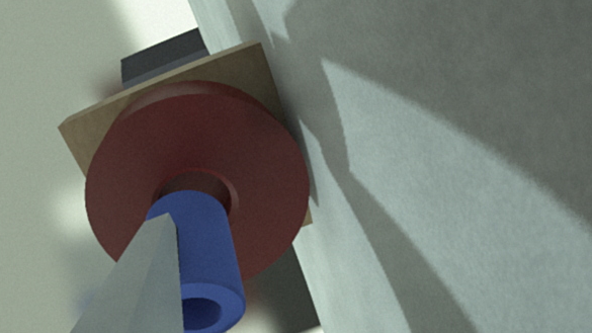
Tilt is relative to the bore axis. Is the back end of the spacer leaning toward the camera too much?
No

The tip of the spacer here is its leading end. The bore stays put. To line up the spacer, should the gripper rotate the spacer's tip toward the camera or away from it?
Rotate the tip 6° away from the camera.

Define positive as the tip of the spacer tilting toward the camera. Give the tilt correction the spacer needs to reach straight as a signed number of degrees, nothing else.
-6

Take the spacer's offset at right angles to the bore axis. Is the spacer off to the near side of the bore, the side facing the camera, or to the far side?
near

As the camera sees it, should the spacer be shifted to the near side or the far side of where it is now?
the far side

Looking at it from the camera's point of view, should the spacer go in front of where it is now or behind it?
behind

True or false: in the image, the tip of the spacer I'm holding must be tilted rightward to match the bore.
True

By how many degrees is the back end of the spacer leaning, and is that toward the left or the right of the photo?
2°, toward the right.

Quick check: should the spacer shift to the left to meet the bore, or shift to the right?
It should shift to the right.

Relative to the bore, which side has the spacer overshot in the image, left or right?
Left
